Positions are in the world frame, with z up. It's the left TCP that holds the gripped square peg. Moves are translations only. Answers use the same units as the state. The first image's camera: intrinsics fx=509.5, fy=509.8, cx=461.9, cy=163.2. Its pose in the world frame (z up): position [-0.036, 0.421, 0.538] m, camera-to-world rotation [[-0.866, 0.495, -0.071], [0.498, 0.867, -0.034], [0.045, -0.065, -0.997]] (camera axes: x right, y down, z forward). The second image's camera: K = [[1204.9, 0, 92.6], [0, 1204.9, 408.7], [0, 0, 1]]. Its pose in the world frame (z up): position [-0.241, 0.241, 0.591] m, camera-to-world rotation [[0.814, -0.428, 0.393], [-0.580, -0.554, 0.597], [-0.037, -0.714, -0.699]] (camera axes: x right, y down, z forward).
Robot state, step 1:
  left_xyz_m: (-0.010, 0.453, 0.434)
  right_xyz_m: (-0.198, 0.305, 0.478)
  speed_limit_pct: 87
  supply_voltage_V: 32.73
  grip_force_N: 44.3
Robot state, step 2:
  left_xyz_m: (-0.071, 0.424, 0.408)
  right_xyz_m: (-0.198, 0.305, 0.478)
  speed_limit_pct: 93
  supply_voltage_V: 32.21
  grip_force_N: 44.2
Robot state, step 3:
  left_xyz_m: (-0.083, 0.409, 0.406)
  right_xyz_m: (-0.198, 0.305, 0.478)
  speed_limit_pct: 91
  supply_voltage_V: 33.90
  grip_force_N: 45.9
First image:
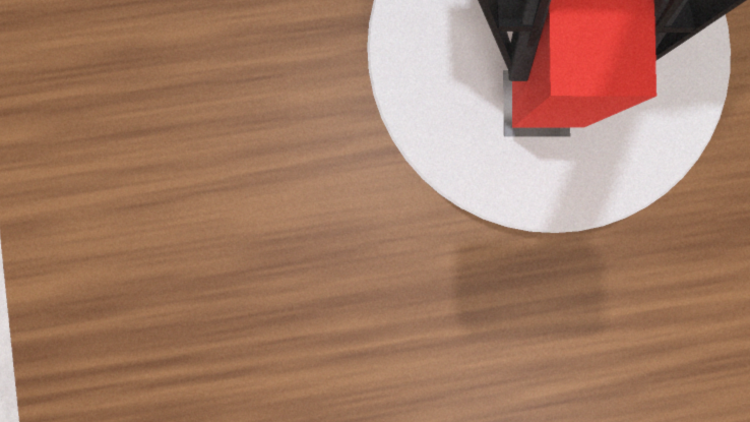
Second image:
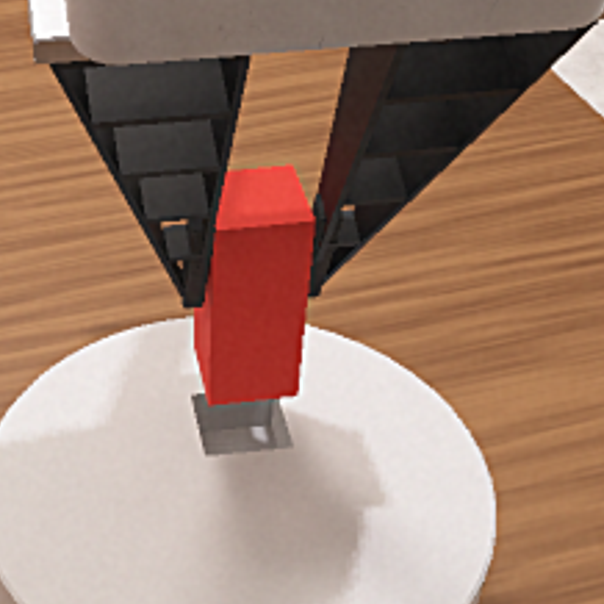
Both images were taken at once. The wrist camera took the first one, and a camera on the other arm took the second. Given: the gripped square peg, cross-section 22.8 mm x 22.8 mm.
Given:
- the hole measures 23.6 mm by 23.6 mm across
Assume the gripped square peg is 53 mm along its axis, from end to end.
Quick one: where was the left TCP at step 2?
(-0.071, 0.424, 0.408)
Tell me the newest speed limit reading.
91%
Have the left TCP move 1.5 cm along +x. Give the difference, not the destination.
(0.015, 0.000, 0.000)
